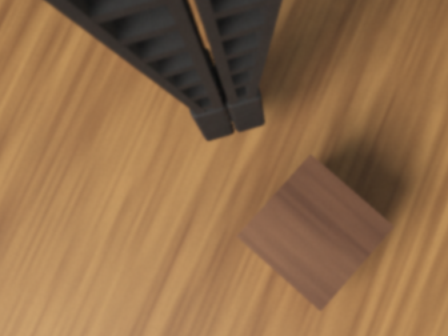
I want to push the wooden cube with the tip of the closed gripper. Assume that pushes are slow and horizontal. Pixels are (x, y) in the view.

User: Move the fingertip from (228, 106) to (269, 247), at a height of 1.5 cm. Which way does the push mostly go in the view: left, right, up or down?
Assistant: down

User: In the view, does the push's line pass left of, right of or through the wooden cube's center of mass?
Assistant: Left of it

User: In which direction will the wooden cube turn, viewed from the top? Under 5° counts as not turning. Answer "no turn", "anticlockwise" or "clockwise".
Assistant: anticlockwise
